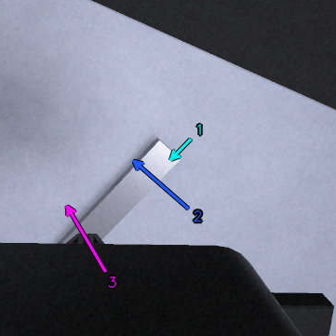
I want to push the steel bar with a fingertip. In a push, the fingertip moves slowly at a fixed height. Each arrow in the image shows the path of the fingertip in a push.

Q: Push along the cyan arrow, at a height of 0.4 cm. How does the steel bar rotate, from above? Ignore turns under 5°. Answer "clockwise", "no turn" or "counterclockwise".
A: no turn
